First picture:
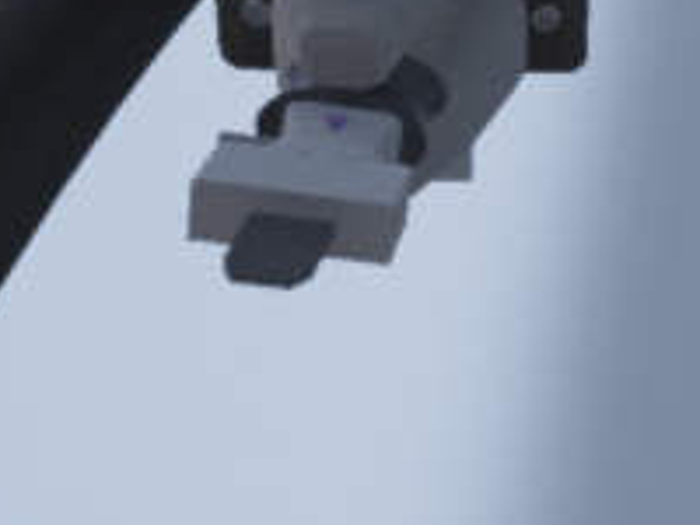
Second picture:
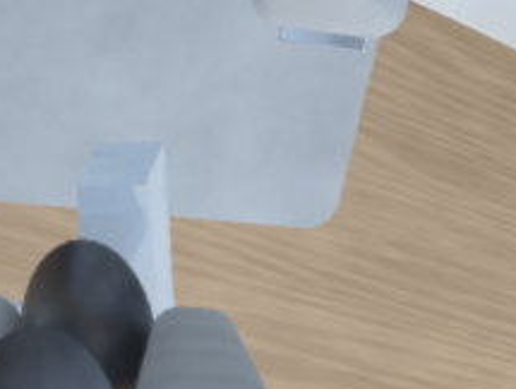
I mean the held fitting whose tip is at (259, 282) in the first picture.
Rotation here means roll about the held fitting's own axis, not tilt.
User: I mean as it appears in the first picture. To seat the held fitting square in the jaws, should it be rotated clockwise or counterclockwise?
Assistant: Counterclockwise
